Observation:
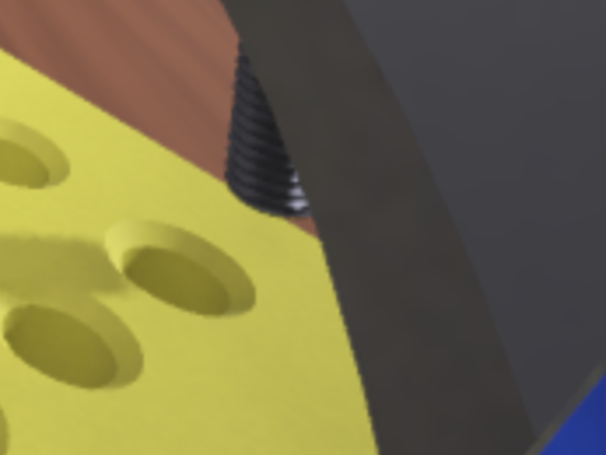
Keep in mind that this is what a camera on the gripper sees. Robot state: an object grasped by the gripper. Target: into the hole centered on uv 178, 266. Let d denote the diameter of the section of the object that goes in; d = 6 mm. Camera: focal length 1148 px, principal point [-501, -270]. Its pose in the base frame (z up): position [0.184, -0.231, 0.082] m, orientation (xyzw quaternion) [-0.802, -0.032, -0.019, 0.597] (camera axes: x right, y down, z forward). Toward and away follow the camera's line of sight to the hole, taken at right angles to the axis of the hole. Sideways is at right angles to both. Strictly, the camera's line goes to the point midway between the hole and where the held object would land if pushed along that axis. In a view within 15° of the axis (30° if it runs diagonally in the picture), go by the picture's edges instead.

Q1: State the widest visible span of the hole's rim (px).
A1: 120 px
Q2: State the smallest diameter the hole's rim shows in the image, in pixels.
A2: 54 px
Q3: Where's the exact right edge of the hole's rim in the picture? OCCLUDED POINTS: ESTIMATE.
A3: [234, 291]
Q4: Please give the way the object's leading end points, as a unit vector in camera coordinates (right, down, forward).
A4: [0.10, 0.95, 0.29]
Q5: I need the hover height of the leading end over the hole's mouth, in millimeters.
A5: 6.9 mm
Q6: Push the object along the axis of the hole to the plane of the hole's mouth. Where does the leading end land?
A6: [247, 272]
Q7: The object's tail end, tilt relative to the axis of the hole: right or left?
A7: Left
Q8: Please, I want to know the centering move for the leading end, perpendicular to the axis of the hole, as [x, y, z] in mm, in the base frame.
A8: [-5.0, 0.1, 0.0]
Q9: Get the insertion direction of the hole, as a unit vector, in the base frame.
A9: [0.00, 0.00, -1.00]
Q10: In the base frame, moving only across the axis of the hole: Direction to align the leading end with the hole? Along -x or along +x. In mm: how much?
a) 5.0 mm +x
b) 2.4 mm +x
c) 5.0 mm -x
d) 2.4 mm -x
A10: c
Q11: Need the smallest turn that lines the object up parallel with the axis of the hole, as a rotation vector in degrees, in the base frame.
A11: [0, 10, 0]
